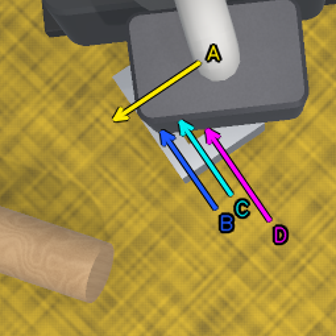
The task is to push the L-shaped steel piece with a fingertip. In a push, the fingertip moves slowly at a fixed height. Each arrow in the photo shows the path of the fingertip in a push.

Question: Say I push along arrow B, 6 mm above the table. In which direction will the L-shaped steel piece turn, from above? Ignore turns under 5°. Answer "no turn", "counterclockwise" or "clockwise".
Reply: clockwise

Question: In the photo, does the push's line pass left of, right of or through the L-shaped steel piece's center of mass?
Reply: Left of it

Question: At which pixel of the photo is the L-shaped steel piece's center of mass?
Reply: (185, 129)

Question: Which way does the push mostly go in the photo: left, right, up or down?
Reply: up

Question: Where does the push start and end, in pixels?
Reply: From (215, 208) to (162, 132)
